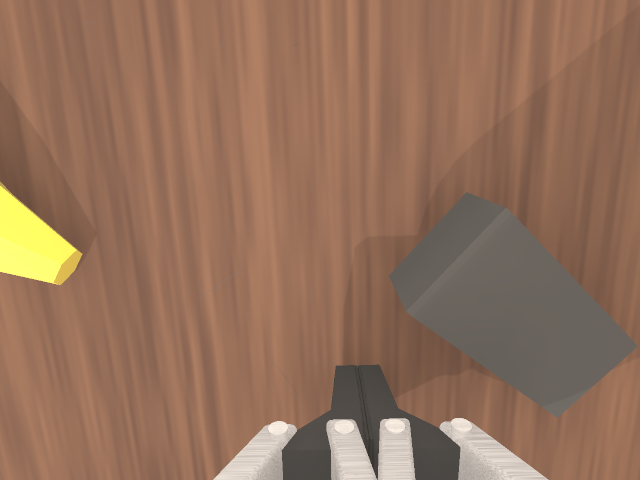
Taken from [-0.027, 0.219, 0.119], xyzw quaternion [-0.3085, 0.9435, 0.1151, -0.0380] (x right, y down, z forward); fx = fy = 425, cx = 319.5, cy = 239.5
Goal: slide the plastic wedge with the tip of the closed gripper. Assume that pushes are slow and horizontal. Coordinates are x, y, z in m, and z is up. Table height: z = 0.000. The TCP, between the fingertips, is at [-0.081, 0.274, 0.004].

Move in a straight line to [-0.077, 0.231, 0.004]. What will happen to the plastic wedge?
It slides, and turns clockwise by about 35° (seen from above).

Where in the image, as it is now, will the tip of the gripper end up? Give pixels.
[438, 277]

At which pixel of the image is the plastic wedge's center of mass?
[502, 301]
